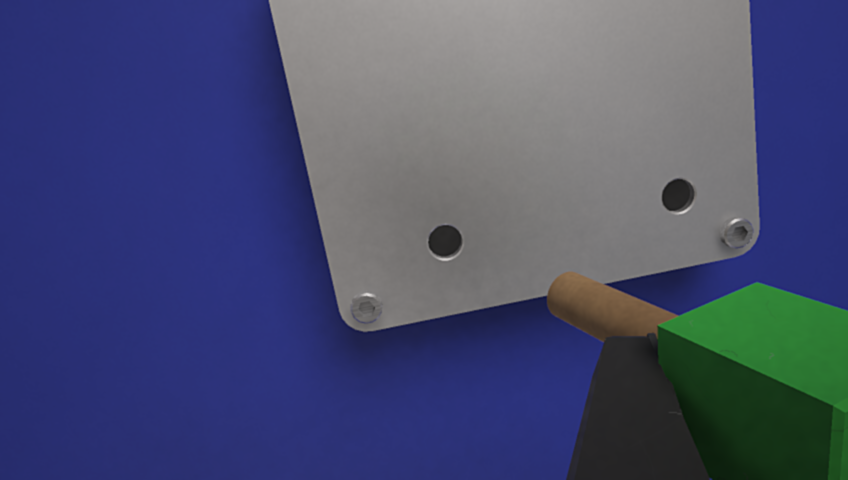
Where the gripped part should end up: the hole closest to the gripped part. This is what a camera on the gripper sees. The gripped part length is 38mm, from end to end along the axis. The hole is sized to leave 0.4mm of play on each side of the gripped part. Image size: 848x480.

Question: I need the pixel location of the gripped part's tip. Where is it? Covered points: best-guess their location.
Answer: (562, 292)

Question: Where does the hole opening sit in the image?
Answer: (445, 242)

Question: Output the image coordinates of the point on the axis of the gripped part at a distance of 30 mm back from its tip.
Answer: (786, 400)

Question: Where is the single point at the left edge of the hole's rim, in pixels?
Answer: (428, 242)

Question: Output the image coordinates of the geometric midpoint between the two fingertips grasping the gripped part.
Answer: (732, 351)

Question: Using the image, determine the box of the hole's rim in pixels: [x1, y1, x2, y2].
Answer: [428, 225, 462, 258]

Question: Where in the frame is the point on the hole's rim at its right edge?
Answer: (462, 241)

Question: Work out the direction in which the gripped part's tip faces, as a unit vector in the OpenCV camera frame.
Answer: [-0.43, -0.23, 0.87]

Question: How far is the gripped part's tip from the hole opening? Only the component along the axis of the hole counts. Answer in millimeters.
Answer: 44.1 mm

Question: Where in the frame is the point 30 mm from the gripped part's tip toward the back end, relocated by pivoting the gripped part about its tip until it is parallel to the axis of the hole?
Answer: (680, 409)

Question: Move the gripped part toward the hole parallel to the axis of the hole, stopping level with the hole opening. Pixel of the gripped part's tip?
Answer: (492, 223)

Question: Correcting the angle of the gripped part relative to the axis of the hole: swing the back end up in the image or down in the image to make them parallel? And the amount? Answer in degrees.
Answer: Up, 1°

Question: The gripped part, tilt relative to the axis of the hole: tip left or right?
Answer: Left

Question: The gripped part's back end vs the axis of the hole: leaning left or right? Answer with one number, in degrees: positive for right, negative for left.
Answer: +20

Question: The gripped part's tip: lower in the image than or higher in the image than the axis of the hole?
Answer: Higher

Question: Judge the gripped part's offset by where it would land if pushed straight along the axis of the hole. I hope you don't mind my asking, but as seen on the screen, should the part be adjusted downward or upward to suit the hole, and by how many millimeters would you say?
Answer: Downward, 3.6 mm
